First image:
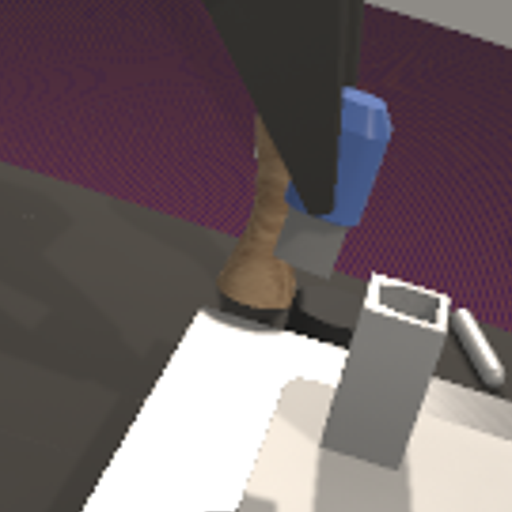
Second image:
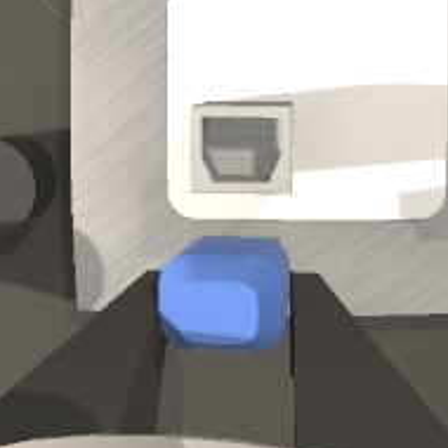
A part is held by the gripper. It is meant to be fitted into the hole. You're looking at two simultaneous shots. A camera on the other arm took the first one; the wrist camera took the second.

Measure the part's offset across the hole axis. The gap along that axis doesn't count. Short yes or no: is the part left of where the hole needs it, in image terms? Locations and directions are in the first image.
Yes
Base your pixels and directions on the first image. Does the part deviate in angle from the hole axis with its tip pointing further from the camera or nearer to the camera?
Nearer
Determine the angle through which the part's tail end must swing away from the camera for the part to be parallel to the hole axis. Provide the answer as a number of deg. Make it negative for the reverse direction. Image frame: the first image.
-2.4
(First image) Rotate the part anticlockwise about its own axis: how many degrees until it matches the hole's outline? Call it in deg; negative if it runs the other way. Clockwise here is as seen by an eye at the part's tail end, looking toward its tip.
0.0
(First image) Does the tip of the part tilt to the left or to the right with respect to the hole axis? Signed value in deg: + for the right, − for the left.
-3.8
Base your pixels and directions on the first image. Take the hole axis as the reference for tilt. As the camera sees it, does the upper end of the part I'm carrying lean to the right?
Yes
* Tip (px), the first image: (304, 258)
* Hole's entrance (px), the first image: (408, 301)
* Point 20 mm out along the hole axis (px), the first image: (431, 228)
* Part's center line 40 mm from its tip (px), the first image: (357, 109)
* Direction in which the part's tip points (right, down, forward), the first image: [-0.25, 0.85, 0.47]
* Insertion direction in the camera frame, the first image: [-0.18, 0.85, 0.49]
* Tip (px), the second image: (242, 267)
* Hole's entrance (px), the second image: (241, 150)
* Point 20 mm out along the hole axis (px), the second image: (234, 159)
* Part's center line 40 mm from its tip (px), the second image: (219, 309)
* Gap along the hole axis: 3 mm
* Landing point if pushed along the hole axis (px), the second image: (243, 263)
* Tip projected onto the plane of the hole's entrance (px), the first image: (301, 269)
